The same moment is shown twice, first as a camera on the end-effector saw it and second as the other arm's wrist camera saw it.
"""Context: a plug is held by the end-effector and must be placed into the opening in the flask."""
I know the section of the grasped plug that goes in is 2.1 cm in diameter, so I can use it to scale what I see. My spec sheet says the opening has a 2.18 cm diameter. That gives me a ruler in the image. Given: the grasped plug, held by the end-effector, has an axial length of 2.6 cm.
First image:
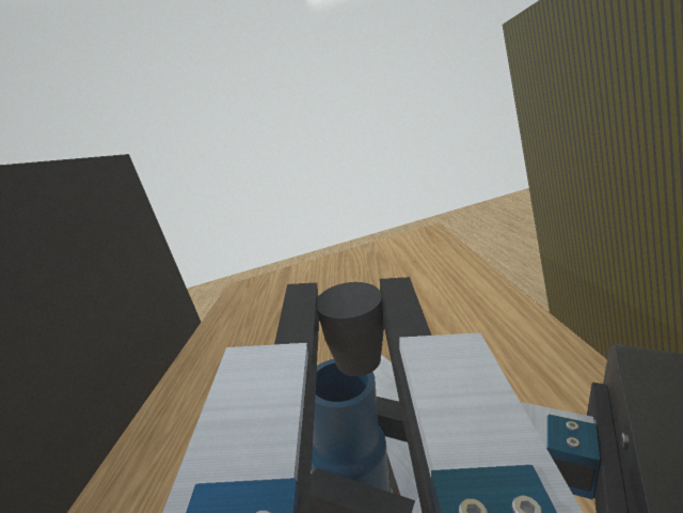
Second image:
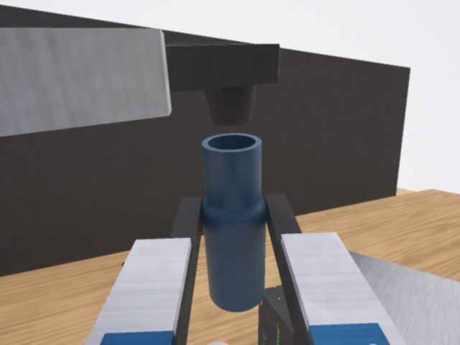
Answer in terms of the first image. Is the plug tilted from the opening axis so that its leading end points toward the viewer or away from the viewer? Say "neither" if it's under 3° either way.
neither

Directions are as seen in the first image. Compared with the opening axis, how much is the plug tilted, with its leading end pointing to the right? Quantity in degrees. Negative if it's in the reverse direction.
4

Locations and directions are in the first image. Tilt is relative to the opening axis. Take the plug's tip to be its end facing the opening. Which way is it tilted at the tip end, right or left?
right

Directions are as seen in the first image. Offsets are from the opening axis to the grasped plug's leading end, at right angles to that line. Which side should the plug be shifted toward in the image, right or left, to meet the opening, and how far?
Left, 7.8 mm

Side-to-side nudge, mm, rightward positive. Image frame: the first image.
-7.8 mm

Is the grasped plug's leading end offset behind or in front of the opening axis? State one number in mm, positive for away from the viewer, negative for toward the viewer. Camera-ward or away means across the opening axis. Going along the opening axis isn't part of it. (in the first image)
-3.8
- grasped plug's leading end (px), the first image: (358, 360)
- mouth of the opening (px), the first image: (339, 380)
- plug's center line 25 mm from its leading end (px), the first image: (348, 302)
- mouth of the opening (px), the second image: (231, 141)
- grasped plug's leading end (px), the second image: (231, 121)
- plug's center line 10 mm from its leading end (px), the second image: (229, 96)
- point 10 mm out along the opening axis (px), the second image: (230, 119)
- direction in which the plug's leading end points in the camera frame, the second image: [0.08, 0.93, 0.37]
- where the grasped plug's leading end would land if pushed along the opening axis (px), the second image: (232, 148)
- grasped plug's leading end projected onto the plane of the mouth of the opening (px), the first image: (361, 385)
